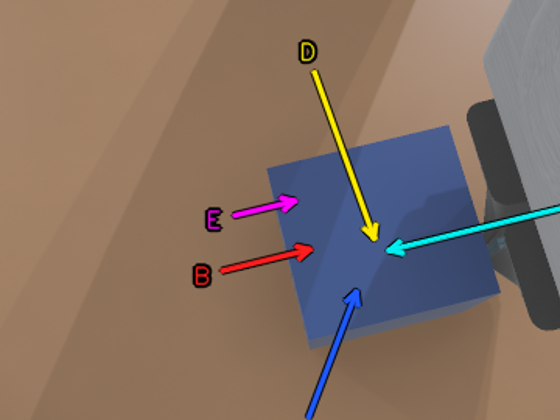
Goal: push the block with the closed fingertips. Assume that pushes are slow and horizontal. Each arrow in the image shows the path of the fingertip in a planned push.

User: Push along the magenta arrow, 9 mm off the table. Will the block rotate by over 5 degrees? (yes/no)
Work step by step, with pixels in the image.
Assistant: The push goes from (234, 215) to (294, 201).
In the image, it goes mostly right.
The center of mass is at (373, 246). Projected to the push's height, it's at (369, 255).
The push's line passes above the center of mass.
Pushing right, above the center of mass, turns it clockwise.
Answer: yes
